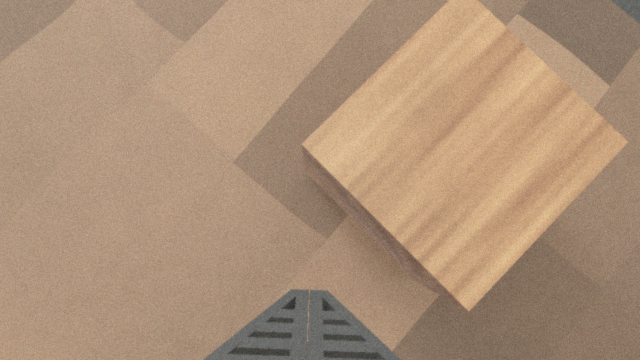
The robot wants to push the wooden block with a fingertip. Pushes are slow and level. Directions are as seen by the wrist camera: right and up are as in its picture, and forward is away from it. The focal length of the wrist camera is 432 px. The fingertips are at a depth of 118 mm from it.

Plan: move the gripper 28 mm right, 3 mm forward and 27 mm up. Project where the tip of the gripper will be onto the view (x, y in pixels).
(408, 198)

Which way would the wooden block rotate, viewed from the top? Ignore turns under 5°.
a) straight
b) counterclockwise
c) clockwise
a
